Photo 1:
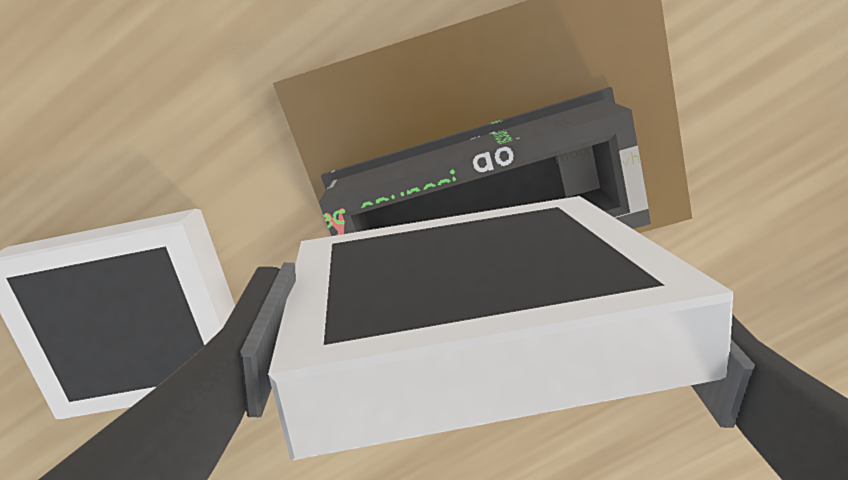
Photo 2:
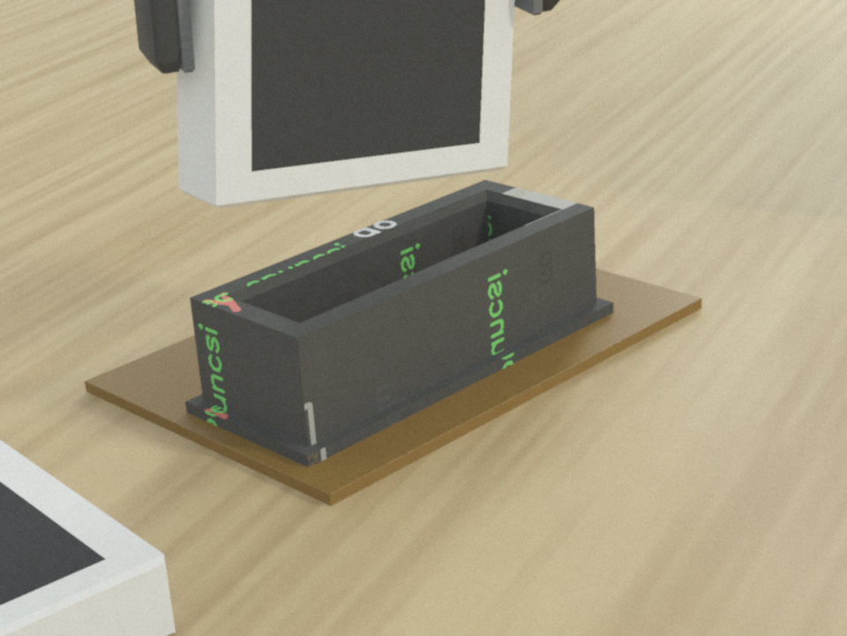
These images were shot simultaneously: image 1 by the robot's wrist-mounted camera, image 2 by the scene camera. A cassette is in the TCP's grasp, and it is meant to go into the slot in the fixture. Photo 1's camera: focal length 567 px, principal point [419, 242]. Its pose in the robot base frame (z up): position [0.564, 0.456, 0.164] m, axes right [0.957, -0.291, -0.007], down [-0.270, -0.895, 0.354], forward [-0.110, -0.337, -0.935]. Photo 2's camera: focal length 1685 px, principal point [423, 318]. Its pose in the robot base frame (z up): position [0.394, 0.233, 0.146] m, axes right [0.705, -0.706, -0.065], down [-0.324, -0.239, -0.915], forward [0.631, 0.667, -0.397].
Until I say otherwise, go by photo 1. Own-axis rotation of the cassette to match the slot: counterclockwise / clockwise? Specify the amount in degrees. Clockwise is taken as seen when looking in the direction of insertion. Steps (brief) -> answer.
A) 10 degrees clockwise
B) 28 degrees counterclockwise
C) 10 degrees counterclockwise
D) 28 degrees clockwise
Across its leading end, its midline runs from [311, 268] to [575, 224]
Matched to the slot, that would run from [317, 288] to [572, 203]
So it's rolled about 10° clockwise
So: C

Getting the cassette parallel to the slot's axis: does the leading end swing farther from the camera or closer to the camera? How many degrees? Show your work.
Leading end at [445, 245]
30 mm back along its center line: [480, 314]
If it were straight, that would be at [453, 322]
The difference has a component of 1.7 px closer to the camera
At about 6.33 px/mm, that's 1.7 / 6.33 = 0.3 mm
Its rear end leans asin(0.3 / 30) = 1° that way, so its leading end points farther from the camera
So: Closer, 1 degree

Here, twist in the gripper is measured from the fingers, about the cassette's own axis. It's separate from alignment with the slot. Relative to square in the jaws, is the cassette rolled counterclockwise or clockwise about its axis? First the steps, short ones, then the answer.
Across its leading end, its midline runs from [311, 268] to [575, 224]
Square in the fingers, that would run from [309, 246] to [574, 245]
So it's rolled about 10° counterclockwise
So: Counterclockwise

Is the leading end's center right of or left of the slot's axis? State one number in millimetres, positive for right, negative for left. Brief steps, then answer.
Leading end at [445, 245], slot at [485, 213]
Gap along the axis ≈ 14.1 mm
Pushed straight in, it lands at [443, 222]
Its miss has a component of 43.2 px left
Scale that way ≈ 4.73 px/mm
Offset = 43.2 / 4.73 = 9.1 mm
So: -9.1

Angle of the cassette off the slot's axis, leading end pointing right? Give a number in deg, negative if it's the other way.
-8

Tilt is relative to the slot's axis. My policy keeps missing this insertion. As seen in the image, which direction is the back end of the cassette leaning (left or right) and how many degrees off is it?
Right, 8 degrees
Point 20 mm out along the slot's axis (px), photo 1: [497, 247]
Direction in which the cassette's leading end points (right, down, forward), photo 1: [-0.12, -0.32, 0.94]
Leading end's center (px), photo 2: [349, 181]
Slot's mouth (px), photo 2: [401, 250]
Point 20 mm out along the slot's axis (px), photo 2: [392, 130]
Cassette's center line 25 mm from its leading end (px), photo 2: [351, 17]
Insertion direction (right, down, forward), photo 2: [0.07, 0.92, 0.40]
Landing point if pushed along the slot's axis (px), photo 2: [356, 266]

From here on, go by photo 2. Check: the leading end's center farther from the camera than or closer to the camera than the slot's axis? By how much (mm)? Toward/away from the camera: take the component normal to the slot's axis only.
Closer, 5.6 mm

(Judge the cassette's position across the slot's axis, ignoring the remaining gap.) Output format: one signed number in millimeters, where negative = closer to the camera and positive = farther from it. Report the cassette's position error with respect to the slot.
-5.6
